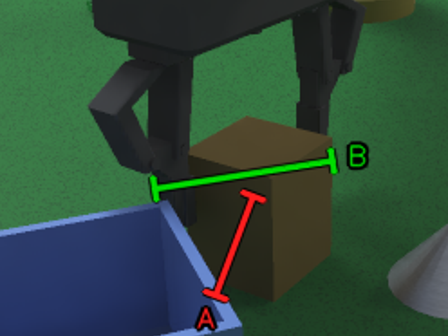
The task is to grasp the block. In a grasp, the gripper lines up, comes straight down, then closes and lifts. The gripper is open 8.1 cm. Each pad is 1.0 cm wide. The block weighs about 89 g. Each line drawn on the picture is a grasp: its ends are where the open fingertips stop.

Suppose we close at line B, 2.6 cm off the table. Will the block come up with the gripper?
No
